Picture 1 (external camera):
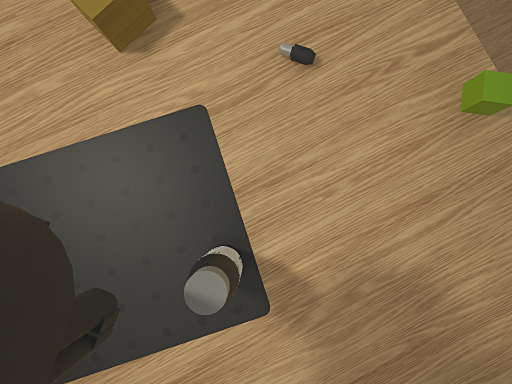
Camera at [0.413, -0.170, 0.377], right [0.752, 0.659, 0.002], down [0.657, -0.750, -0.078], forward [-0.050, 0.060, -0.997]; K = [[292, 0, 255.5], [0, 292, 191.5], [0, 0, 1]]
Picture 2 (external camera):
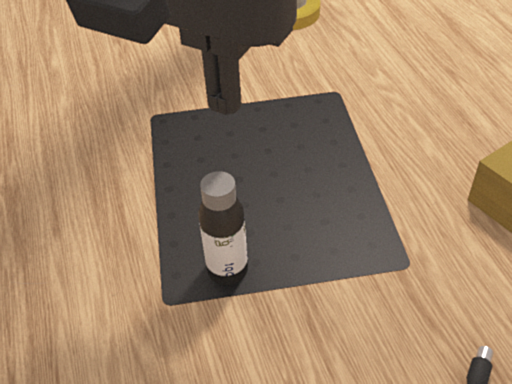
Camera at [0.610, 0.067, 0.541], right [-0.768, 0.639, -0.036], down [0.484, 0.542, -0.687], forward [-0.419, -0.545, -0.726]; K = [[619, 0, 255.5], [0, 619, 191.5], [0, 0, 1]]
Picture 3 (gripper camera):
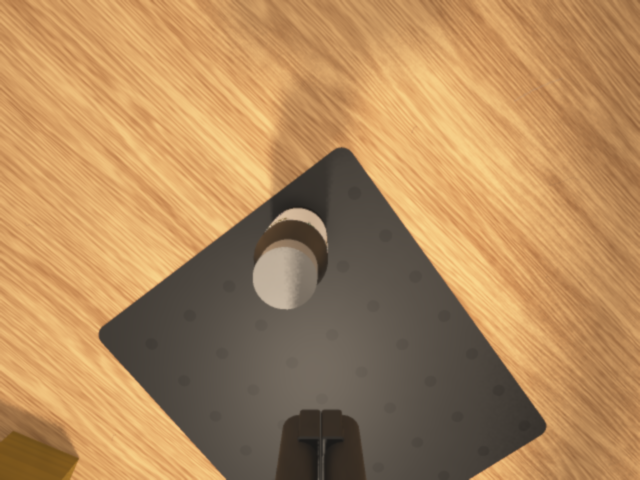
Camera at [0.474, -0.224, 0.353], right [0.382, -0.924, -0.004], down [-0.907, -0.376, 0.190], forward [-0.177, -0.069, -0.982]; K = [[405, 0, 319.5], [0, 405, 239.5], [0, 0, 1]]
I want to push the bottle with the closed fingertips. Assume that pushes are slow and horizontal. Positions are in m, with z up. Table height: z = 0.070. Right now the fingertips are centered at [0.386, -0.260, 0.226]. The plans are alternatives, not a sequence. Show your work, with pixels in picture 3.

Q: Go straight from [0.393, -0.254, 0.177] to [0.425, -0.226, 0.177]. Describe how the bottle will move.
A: Center of mass: [294, 248]
Path: [314, 348] to [283, 264]
The push is 0.107 m up, and the edge of the base is 0.019 m past the center of mass.
Tipping takes table friction over about 0.2, and most tables have more.
Answer: It starts to tip over.

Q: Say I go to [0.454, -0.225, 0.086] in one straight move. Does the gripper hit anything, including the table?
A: Path of the gripper's tip: [320, 435] to [311, 191]
Height above the table: 0.156 m to 0.016 m
After 0.049 m, a finger hits the bottle at [301, 304].
Answer: Yes

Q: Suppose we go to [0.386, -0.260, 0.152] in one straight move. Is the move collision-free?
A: Path of the gripper's tip: [320, 435] to [321, 343]
Height above the table: 0.156 m to 0.082 m
Nothing is in the way.
Answer: Yes
